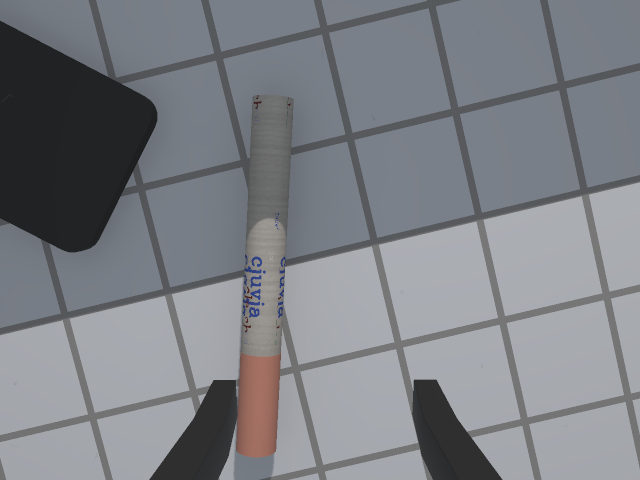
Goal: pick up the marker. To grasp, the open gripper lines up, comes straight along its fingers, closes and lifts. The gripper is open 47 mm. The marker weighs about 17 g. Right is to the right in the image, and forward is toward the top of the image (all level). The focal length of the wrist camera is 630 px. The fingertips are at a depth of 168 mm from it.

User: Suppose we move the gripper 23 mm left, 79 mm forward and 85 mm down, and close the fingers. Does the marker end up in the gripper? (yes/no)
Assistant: yes

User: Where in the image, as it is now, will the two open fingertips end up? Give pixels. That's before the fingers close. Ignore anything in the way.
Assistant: (207, 132) and (326, 131)

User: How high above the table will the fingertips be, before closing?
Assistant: 7 mm
